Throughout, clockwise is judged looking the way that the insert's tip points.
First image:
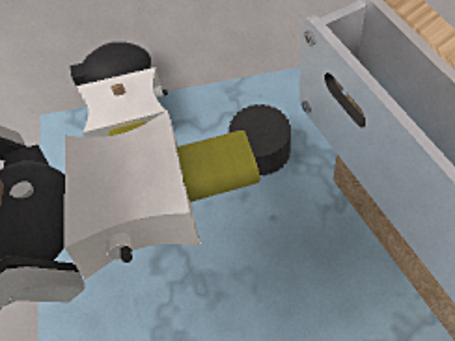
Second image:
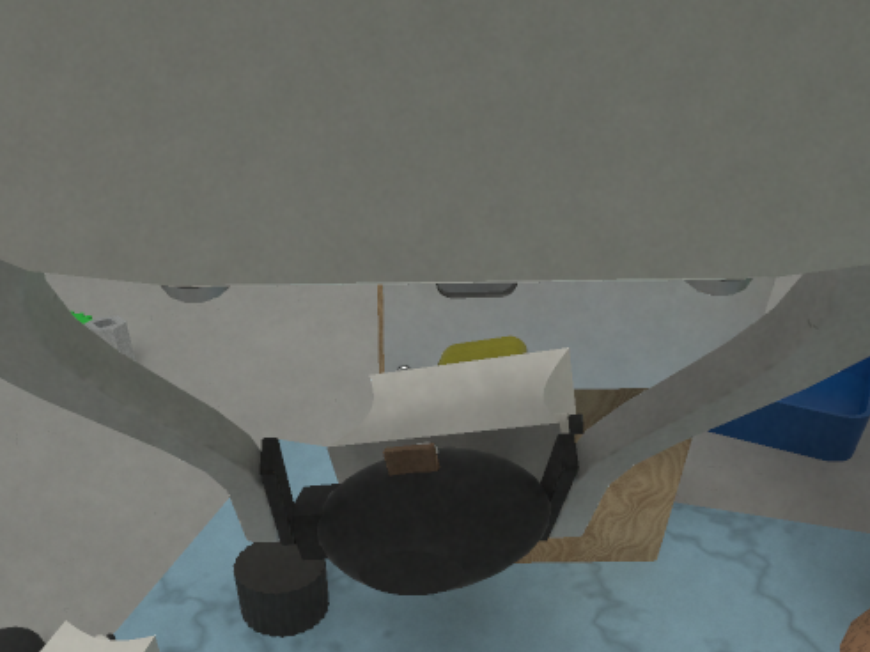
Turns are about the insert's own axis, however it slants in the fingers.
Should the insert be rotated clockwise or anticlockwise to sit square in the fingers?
Clockwise
